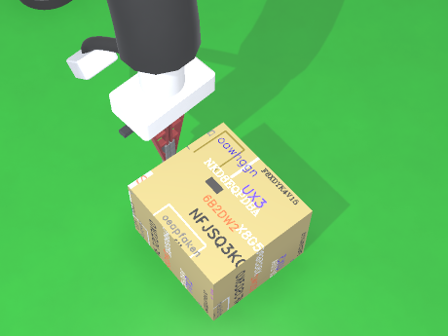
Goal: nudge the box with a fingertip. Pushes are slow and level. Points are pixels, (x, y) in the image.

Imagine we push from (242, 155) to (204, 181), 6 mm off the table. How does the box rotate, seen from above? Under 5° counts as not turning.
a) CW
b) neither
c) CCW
c

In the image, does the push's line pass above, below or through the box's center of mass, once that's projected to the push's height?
Above it

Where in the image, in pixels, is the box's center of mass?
(218, 220)
